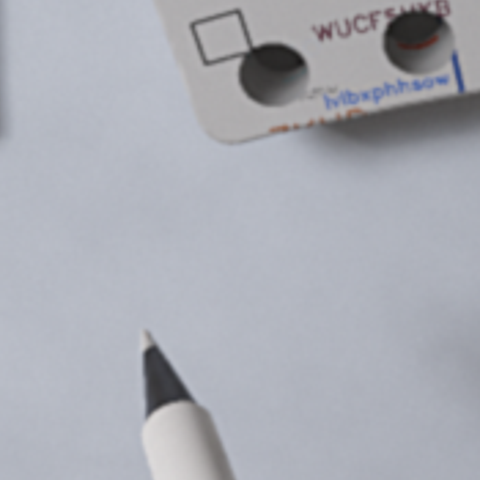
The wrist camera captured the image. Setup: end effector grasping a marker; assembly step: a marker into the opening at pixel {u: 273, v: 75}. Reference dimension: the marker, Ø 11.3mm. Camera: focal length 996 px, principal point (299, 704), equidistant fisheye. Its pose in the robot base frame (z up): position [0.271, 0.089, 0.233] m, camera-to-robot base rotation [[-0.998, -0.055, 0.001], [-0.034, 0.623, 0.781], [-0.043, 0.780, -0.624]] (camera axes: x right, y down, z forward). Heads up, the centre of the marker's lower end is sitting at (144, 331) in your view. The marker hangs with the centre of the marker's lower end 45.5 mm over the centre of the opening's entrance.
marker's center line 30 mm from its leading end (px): (182, 443)
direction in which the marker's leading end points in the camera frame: [-0.30, -0.81, 0.50]
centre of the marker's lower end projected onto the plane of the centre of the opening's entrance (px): (181, 224)
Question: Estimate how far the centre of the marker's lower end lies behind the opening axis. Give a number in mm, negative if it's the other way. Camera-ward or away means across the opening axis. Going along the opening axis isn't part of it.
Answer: 37
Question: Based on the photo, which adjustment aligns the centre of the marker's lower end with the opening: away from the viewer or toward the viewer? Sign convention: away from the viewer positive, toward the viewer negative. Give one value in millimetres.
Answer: -37
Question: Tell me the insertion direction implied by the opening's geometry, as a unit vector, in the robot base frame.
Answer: [0.00, 0.00, -1.00]
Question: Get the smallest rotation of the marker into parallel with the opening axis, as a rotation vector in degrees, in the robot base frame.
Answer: [6, 20, 0]
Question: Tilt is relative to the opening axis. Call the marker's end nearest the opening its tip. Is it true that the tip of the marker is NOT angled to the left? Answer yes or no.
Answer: no
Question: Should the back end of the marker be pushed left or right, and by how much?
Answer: Left, 21°
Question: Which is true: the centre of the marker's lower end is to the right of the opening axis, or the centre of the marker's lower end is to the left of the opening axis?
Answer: left
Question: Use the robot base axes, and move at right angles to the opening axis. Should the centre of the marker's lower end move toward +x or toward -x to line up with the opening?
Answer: -x
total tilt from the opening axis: 21°
